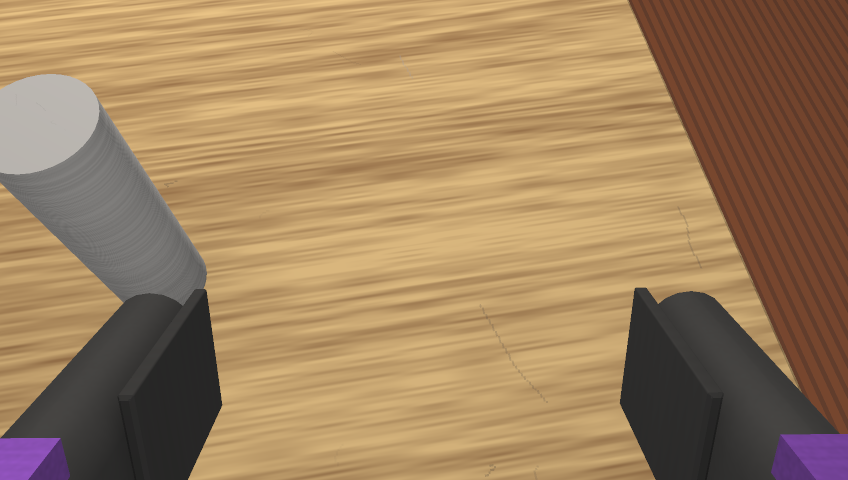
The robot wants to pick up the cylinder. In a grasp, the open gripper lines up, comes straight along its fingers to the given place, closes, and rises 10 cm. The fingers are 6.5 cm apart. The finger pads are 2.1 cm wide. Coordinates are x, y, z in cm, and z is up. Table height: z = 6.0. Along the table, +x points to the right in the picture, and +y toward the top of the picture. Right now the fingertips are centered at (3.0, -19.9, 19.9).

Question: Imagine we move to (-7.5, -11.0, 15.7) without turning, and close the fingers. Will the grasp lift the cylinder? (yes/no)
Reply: yes

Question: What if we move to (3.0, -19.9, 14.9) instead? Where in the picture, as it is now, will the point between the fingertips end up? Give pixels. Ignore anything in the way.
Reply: (421, 420)

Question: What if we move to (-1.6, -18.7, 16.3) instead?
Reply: (206, 348)
